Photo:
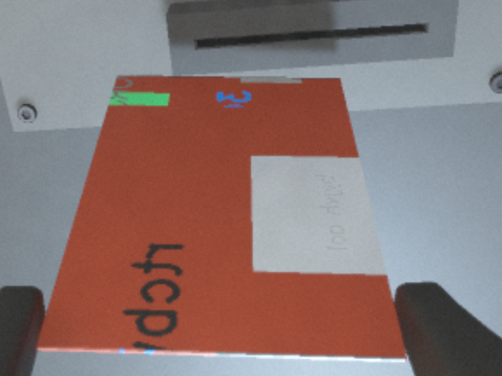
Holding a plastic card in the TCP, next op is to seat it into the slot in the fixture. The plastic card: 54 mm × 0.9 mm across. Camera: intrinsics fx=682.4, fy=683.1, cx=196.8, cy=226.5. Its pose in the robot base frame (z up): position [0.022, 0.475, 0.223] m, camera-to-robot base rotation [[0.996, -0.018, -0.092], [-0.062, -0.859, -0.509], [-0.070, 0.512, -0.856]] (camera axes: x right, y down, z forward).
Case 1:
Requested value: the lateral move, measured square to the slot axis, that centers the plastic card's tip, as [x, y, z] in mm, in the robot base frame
[19.8, 8.0, 0.0]

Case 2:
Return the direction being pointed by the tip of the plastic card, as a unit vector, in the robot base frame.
[-0.01, 0.15, -0.99]

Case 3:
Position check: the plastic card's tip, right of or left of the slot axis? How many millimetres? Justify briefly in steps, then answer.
Tip at (228, 78), slot at (309, 36)
Gap along the axis ≈ 5.0 mm
Pushed straight in, it lands at (228, 71)
Its miss has a component of 83.2 px left
Scale that way ≈ 4.12 px/mm
Offset = 83.2 / 4.12 = 20.2 mm
Answer: left, 20.2 mm

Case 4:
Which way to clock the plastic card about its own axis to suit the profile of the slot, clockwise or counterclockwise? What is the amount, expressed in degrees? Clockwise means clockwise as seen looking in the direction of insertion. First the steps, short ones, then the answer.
Across its tip, its midline runs from (123, 76) to (334, 79)
Matched to the slot, that would run from (124, 85) to (334, 70)
So it's rolled about 5° clockwise
Answer: counterclockwise, 5°

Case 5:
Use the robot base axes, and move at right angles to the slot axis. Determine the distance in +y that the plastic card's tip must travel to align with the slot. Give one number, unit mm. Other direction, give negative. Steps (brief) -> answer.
Move right ≈ 20.2 mm, along [1.00, 0.05, 0.00]
Move away from the camera ≈ -6.9 mm, along [0.05, -1.00, 0.00]
y: 20.2 × 0.05 + -6.9 × -1.0 = 7.9 mm
Answer: +7.9

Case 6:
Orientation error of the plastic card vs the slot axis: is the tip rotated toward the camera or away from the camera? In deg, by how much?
toward, 9°

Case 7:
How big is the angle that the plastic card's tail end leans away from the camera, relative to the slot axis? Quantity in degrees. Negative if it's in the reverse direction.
+9

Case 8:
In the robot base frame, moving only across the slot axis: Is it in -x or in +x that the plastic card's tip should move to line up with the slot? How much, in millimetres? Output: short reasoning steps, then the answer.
Move right ≈ 20.2 mm, along [1.00, 0.05, 0.00]
Move away from the camera ≈ -6.9 mm, along [0.05, -1.00, 0.00]
x: 20.2 × 1.0 + -6.9 × 0.05 = 19.9 mm
Answer: +x, 19.9 mm

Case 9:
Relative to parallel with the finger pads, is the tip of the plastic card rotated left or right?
right

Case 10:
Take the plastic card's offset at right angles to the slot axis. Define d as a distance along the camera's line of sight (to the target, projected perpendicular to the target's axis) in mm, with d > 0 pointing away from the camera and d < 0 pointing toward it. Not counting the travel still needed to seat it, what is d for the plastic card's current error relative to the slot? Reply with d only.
6.9

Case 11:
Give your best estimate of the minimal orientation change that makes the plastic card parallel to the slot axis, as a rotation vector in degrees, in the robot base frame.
[-9, -1, 0]
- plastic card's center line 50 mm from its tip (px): (224, 204)
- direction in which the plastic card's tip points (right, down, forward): [0.05, -0.64, 0.77]
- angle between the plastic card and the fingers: 8°
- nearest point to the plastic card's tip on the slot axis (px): (311, 41)
